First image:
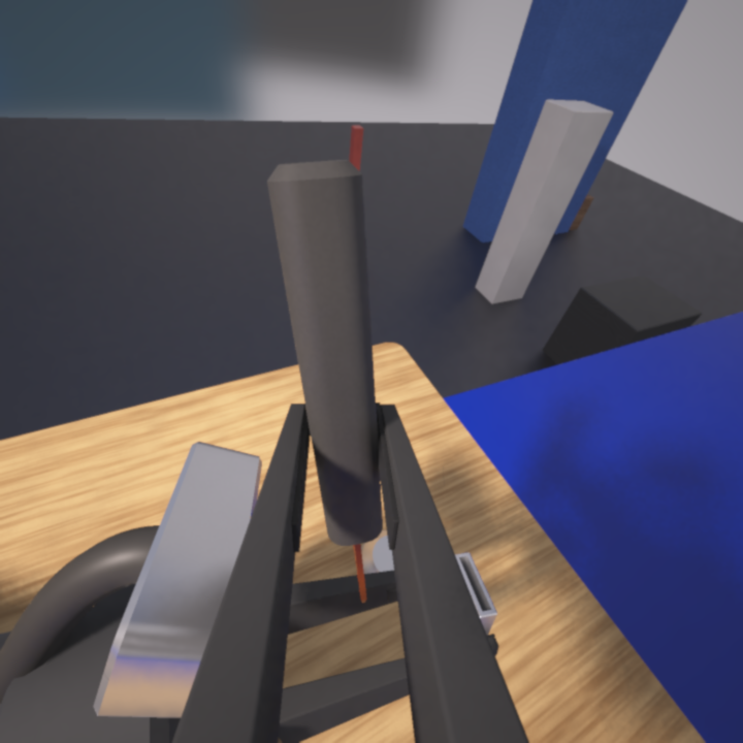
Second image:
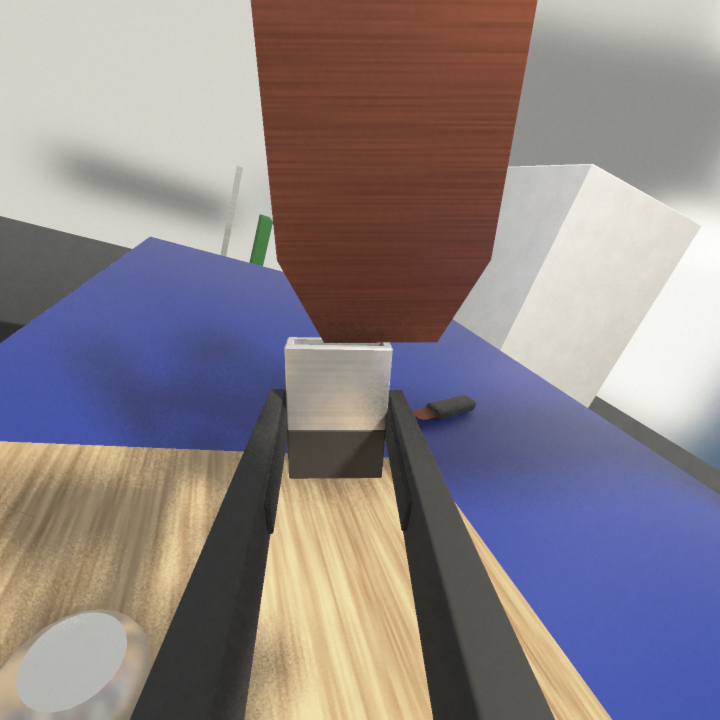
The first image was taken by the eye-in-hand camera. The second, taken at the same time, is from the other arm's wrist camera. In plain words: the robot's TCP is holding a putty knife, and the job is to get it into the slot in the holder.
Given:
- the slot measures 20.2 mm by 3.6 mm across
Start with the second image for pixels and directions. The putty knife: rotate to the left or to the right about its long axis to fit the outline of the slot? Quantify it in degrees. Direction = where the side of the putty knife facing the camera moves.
Right, 2.2°

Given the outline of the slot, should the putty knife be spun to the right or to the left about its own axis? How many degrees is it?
Right, 2.2°

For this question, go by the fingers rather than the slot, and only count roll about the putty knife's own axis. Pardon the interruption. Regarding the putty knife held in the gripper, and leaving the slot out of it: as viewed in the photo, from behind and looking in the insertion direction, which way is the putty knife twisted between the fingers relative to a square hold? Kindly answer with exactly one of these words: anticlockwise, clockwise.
anticlockwise

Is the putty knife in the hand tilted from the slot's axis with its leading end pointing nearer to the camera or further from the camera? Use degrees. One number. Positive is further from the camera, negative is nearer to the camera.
6.3

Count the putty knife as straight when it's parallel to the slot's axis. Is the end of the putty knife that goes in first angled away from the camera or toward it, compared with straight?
away

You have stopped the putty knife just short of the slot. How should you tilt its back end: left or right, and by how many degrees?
Right, 2.2°

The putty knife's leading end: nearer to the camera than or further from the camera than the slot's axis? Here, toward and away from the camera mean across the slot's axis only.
Nearer

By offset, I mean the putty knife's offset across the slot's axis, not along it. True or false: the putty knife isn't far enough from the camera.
True
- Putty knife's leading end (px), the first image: (361, 584)
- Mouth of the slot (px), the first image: (474, 582)
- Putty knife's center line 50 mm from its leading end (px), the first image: (347, 468)
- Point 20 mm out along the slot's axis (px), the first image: (486, 548)
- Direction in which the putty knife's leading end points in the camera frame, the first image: [0.06, 0.87, 0.50]
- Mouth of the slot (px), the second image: (338, 342)
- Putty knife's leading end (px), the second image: (380, 340)
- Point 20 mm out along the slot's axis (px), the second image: (341, 249)
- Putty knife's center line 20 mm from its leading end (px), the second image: (390, 87)
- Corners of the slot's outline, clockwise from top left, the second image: (293, 339), (382, 340), (384, 346), (292, 344)
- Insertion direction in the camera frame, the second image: [-0.04, 0.92, 0.39]
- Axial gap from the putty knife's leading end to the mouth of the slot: 16.1 mm
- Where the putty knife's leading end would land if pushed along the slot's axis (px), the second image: (371, 473)
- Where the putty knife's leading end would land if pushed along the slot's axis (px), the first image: (358, 611)
